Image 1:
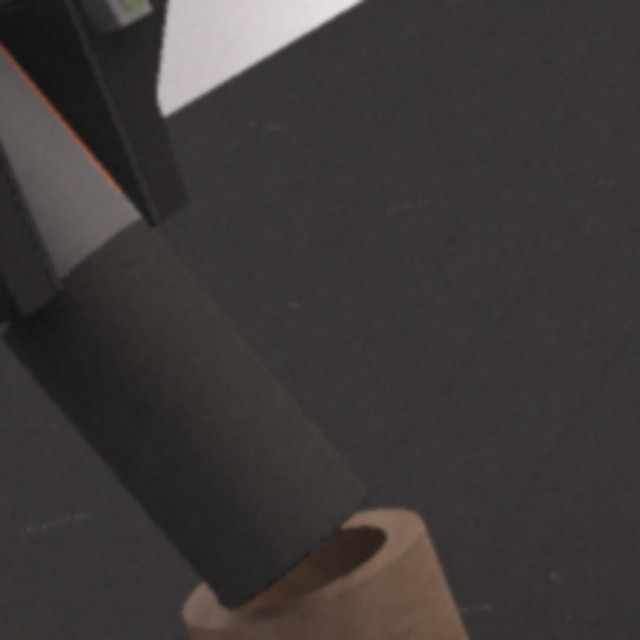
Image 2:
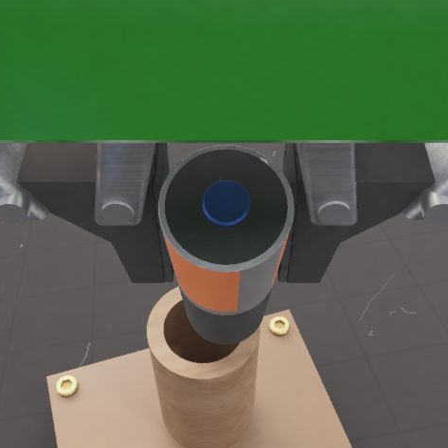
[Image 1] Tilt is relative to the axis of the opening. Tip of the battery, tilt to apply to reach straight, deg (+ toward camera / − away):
-12.1°
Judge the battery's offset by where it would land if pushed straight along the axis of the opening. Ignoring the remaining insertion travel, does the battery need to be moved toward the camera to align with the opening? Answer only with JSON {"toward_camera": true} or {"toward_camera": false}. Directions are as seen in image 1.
{"toward_camera": false}
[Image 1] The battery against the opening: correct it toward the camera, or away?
away
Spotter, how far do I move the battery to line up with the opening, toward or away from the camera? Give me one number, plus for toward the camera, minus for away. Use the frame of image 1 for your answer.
-6.4 mm
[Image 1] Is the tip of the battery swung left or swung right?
It's swung right.
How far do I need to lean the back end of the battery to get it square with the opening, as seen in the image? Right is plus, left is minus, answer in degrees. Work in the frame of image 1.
17.5°
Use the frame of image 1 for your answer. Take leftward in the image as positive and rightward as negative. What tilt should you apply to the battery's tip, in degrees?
17.5°
